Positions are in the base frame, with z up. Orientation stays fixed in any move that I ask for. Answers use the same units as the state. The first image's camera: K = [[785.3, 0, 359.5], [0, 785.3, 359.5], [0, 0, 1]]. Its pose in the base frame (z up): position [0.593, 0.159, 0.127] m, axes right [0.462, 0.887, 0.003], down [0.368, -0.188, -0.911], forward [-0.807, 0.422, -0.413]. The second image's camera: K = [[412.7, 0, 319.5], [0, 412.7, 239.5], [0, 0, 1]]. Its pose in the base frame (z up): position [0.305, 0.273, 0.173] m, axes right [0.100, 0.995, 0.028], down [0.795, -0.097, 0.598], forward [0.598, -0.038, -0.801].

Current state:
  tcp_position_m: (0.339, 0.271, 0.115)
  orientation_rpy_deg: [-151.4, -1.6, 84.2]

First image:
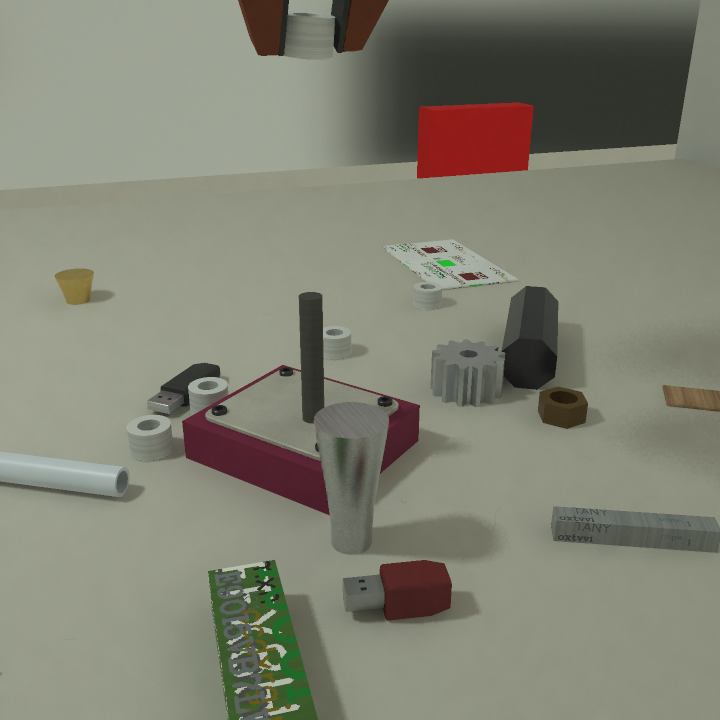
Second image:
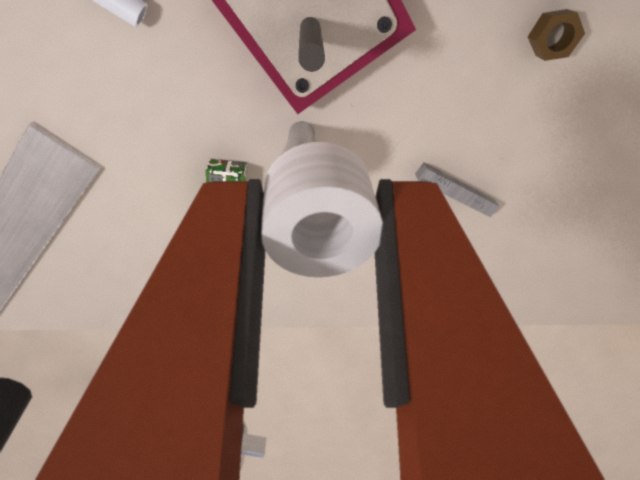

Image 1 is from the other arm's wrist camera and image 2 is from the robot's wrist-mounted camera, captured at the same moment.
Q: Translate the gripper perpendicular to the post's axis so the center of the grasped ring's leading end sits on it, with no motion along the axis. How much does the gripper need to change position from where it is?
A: (-0.001, 0.000, 0.000)
